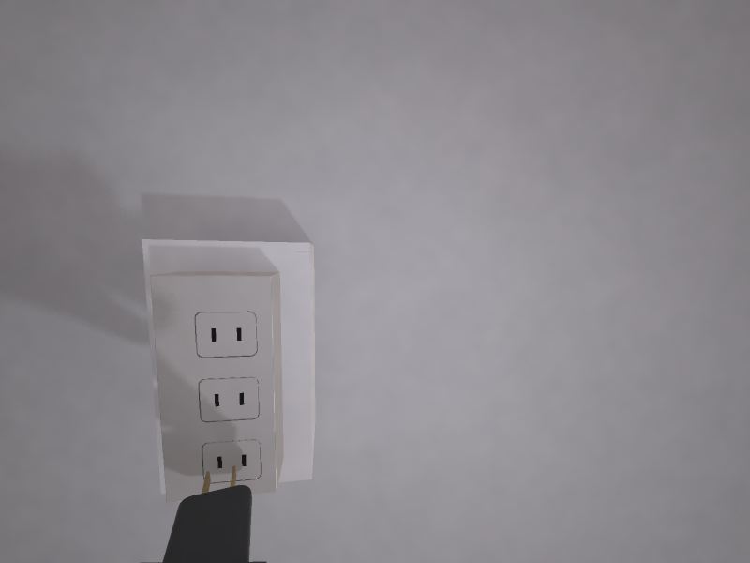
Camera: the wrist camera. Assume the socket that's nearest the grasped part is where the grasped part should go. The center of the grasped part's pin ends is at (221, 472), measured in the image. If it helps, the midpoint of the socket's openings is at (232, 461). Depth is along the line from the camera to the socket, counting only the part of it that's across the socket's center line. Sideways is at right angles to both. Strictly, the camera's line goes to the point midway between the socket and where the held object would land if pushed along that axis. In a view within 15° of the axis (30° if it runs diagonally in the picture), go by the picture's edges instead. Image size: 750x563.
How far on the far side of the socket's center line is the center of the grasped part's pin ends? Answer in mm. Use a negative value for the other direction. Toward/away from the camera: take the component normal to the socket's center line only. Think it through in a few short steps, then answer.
Leading end at (221, 472), socket at (232, 461)
Gap along the axis ≈ 5.2 mm
Pushed straight in, it lands at (225, 466)
Its miss has a component of 6.7 px away from the camera
Scale that way ≈ 1.73 px/mm
Offset = 6.7 / 1.73 = 3.9 mm
Answer: 3.9
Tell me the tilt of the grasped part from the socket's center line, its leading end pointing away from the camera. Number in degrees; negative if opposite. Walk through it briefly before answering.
Leading end at (221, 472)
30 mm back along its center line: (213, 527)
If it were straight, that would be at (199, 521)
The difference has a component of 4.2 px away from the camera
At about 2.14 px/mm, that's 4.2 / 2.14 = 2.0 mm
Its rear end leans asin(2.0 / 30) = 4° that way, so its leading end points towards the camera
Answer: -4
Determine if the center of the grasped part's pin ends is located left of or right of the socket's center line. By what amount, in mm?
Left, 2.4 mm
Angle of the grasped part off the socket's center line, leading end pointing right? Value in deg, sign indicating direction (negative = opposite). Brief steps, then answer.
Leading end at (221, 472)
30 mm back along its center line: (213, 527)
If it were straight, that would be at (199, 521)
The difference has a component of 15.3 px right
At about 2.31 px/mm, that's 15.3 / 2.31 = 6.6 mm
Its rear end leans asin(6.6 / 30) = 13° that way, so its leading end points left
Answer: -13
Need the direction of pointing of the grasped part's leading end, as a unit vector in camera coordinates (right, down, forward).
[-0.32, -0.27, 0.91]
